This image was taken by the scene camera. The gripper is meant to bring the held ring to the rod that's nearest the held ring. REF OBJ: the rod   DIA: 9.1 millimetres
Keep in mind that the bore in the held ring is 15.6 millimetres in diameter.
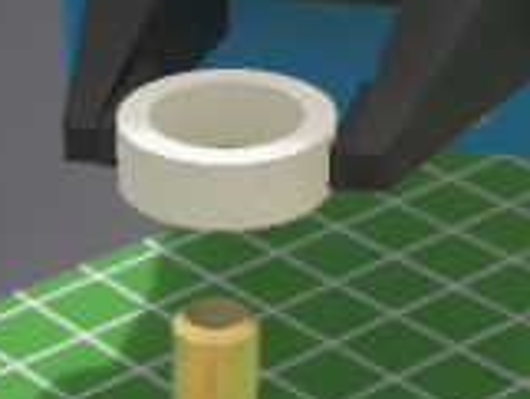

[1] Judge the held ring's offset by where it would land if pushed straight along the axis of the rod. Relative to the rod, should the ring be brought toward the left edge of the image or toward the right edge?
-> It should be brought toward the left edge.
